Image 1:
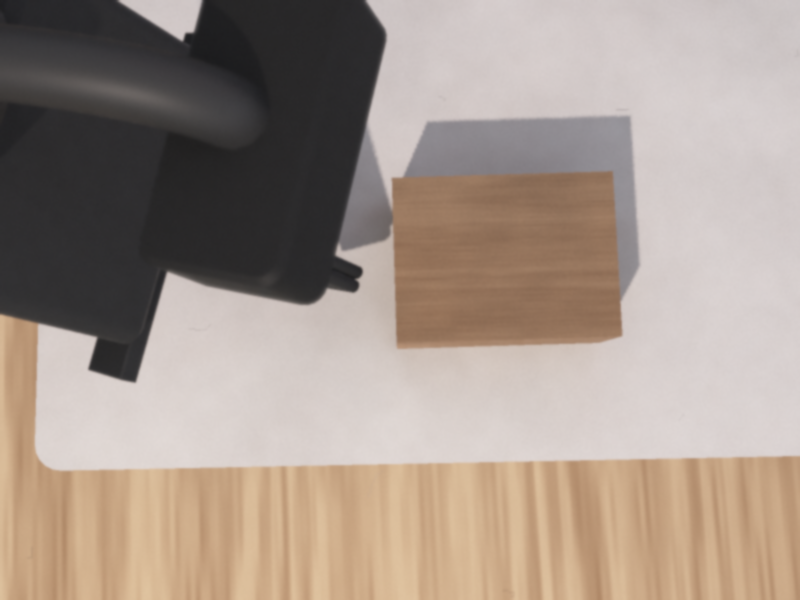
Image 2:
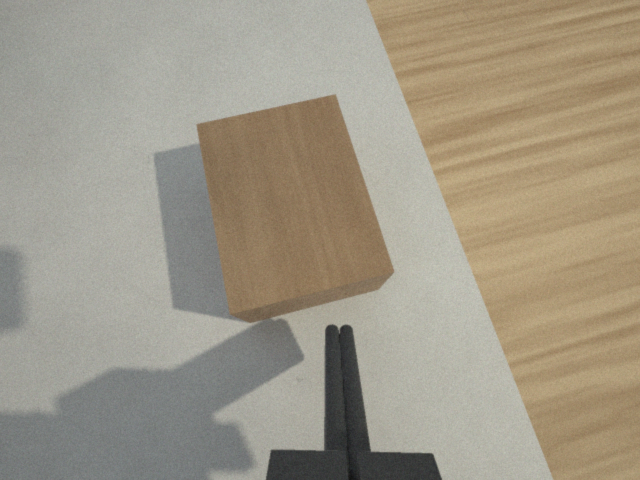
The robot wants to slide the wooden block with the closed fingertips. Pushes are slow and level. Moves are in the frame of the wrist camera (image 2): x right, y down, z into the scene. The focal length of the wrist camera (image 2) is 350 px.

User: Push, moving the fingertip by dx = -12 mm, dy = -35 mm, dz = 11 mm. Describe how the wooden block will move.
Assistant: It slides along with almost no turn.

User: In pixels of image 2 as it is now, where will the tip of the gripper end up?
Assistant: [306, 252]

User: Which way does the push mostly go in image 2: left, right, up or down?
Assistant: up

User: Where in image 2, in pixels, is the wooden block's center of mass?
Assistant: [292, 211]

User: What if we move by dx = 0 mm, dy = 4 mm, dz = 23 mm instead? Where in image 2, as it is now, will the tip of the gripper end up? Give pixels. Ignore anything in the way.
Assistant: [335, 338]

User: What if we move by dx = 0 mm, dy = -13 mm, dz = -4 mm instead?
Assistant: [338, 314]

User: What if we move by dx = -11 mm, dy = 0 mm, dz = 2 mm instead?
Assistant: [309, 344]
